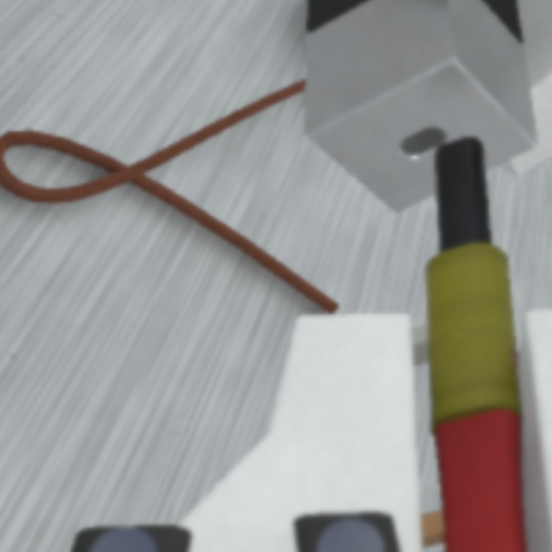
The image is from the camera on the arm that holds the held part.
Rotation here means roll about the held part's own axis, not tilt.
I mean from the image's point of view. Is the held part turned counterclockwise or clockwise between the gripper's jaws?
Counterclockwise

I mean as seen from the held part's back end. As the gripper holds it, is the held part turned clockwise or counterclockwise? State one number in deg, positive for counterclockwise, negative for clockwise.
26

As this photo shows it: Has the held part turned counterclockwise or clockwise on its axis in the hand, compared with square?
Counterclockwise

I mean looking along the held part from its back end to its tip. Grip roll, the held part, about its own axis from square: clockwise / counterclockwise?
Counterclockwise
